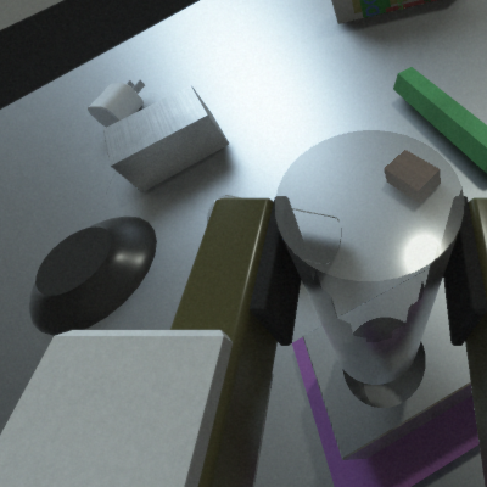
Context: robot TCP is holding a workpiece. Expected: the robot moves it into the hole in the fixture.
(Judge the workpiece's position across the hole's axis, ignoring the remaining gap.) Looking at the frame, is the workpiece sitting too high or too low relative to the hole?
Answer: Too high
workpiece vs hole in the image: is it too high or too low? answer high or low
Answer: high
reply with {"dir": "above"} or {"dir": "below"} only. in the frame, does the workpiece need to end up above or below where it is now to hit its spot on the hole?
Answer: {"dir": "below"}
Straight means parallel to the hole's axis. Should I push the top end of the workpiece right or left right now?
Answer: Left
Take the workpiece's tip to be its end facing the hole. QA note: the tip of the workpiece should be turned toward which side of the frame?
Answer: Right
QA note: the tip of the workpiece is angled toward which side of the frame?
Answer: Left
